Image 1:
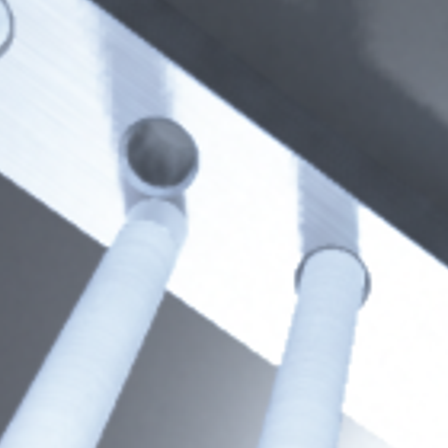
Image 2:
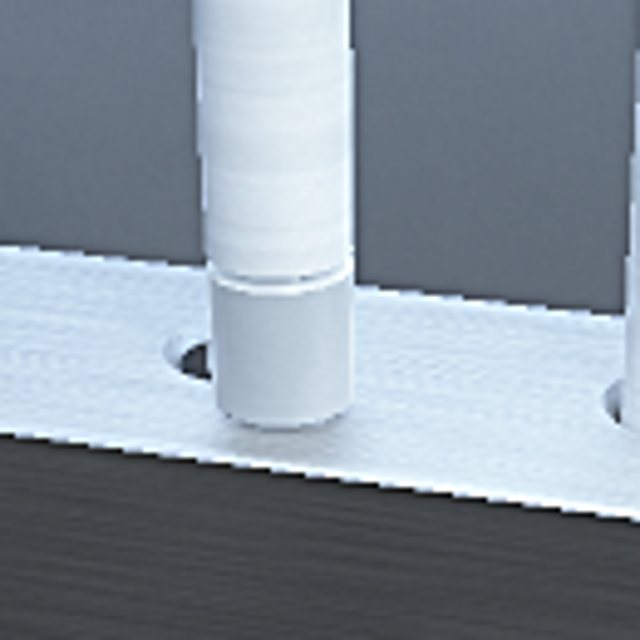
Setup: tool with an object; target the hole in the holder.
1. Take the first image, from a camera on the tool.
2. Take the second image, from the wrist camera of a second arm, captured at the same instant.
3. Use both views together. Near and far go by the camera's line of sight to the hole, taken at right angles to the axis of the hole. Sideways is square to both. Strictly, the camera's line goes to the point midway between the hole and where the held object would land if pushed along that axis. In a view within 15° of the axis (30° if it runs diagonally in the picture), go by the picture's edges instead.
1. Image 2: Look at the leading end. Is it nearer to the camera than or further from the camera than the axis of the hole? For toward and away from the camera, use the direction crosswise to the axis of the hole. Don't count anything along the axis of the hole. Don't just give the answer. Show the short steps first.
Image 2: leading end at (283, 409), hole at (249, 347)
Image 1: leading end at (158, 227), hole at (159, 157)
Let g be the gap along the axis, d the offset away from image 2's camera, and s the offset to the right in image 2
s ≈ 2.2 mm
In image 2 it looks -4.1 mm out along the axis: 0.92 g + 0.39 d = -4.1
In image 1 it looks 9.2 mm out along the axis: 0.36 g - 0.9 d - 0.24 s = 9.2
Solving: g = 0.1 mm, d = -10.8 mm
=> nearer
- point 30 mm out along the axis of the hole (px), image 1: (119, 228)
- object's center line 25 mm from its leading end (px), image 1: (126, 290)
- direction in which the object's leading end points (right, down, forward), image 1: [0.04, -0.50, 0.87]
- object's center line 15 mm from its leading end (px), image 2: (277, 190)
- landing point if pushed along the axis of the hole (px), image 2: (283, 411)
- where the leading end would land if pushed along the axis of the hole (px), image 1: (158, 227)
